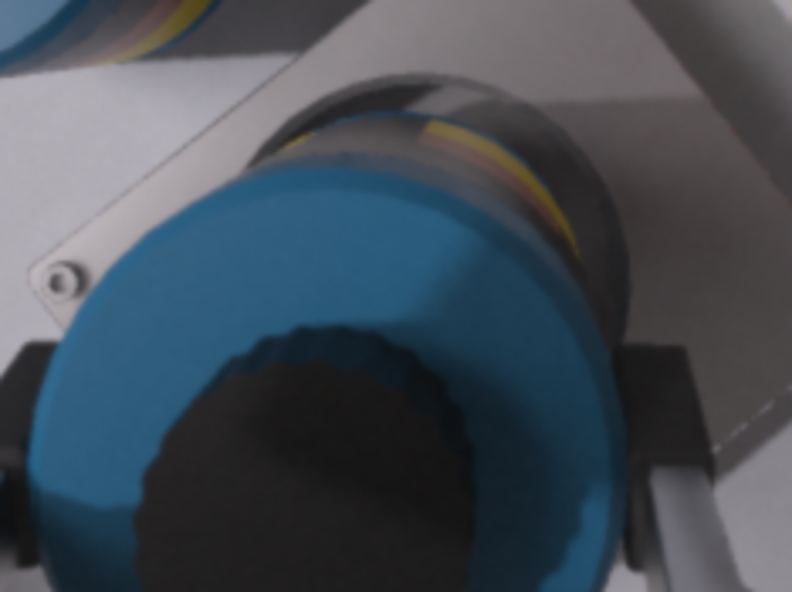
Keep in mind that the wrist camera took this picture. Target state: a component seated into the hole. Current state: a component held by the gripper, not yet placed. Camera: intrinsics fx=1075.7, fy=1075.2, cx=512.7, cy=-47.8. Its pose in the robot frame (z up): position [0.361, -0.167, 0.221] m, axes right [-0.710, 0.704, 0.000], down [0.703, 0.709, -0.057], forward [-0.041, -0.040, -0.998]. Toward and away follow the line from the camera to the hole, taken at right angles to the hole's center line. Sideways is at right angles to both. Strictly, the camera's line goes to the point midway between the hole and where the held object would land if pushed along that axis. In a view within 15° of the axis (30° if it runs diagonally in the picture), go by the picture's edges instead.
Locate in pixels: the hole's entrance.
(419, 285)
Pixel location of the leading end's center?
(398, 297)
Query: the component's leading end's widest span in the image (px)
354
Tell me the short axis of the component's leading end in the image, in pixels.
346
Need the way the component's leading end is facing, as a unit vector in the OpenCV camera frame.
[0.00, 0.06, 1.00]
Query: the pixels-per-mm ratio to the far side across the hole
6.0
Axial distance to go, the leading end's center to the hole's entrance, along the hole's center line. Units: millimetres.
Unclear from nearly end-on: roughly 0 to 11 mm. A side view would settle it.
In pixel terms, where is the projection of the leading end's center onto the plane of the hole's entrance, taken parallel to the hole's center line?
(399, 295)
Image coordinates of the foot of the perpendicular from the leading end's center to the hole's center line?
(418, 287)
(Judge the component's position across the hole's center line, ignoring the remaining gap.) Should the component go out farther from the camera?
No
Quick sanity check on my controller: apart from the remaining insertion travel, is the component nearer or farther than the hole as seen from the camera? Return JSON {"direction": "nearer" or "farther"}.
{"direction": "farther"}
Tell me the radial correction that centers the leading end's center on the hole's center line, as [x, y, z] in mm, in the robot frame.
[-3.6, 1.1, 0.0]
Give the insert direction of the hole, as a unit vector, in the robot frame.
[0.00, 0.00, -1.00]
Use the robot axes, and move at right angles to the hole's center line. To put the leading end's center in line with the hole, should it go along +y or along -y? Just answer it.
+y
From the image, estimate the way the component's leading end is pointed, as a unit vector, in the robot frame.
[0.00, 0.00, -1.00]
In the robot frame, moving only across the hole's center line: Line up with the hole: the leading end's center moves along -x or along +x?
-x
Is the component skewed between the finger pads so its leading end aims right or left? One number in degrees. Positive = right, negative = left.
0
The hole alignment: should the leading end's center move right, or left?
Right
